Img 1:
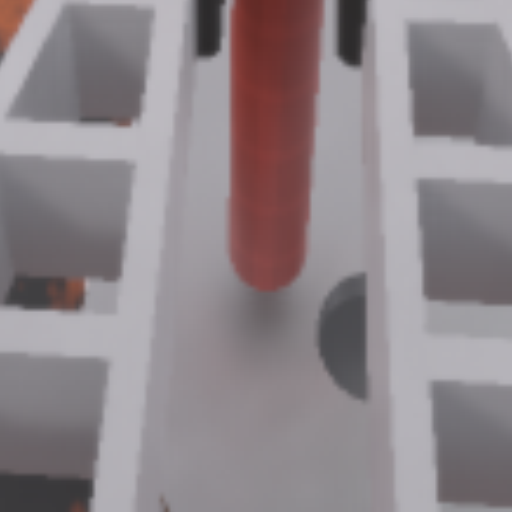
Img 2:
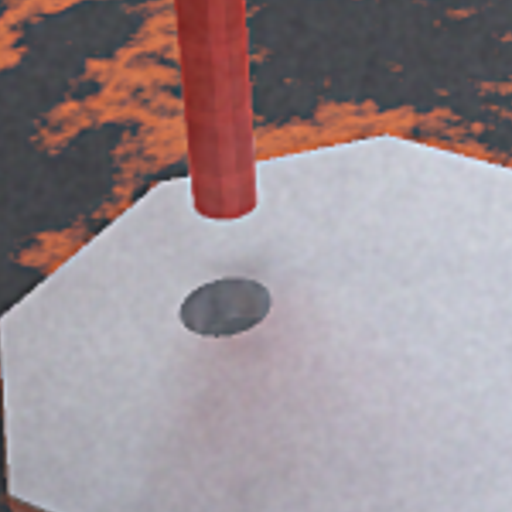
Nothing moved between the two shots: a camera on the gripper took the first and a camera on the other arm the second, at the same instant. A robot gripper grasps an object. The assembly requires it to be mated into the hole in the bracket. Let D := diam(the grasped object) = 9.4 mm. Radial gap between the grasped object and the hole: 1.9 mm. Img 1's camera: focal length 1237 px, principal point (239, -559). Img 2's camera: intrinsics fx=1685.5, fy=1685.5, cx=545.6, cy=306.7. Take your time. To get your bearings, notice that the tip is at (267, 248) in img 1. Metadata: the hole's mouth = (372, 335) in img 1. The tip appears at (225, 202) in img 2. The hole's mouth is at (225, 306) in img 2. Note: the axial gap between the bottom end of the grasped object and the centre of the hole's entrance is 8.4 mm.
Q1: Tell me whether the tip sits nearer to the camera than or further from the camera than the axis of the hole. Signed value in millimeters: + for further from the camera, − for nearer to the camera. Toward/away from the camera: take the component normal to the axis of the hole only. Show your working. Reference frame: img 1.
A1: Img 1: tip at (267, 248), hole at (372, 335)
Img 2: tip at (225, 202), hole at (225, 306)
Let g be the gap along the axis, d the offset away from img 1's camera, and s the offset to the right in img 1
s ≈ -13.3 mm
In img 1 it looks 5.1 mm out along the axis: 0.3 g + 0.95 d + 0.11 s = 5.1
In img 2 it looks 15.0 mm out along the axis: 0.79 g + 0.04 d - 0.62 s = 15.0
Solving: g = 8.3 mm, d = 4.3 mm
Answer: +4.3
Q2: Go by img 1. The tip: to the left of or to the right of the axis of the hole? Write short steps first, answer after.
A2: Tip at (267, 248), hole at (372, 335)
Gap along the axis ≈ 8.4 mm
Pushed straight in, it lands at (266, 275)
Its miss has a component of 110.8 px to the left
Scale that way ≈ 8.32 px/mm
Offset = 110.8 / 8.32 = 13.3 mm
Answer: Left
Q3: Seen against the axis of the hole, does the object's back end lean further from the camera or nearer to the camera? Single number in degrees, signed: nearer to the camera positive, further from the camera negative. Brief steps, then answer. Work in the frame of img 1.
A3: Tip at (267, 248)
30 mm back along its center line: (273, 99)
If it were straight, that would be at (270, 132)
The difference has a component of 34.3 px further from the camera
At about 9.74 px/mm, that's 34.3 / 9.74 = 3.5 mm
Its back end leans asin(3.5 / 30) = 7° that way, so its tip points nearer to the camera
Answer: -7
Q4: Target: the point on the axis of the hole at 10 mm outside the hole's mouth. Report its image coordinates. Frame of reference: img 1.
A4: (377, 303)
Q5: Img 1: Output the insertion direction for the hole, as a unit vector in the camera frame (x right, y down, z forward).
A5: [0.00, 0.80, 0.60]
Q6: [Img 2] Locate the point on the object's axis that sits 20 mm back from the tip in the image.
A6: (215, 83)
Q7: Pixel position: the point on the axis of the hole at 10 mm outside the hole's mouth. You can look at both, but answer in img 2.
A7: (212, 252)
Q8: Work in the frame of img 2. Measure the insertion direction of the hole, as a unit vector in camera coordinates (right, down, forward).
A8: [0.06, 0.77, 0.64]
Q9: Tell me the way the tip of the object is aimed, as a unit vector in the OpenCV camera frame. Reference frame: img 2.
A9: [-0.05, 0.79, 0.61]
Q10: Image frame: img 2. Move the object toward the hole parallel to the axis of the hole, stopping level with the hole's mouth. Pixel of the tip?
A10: (235, 247)
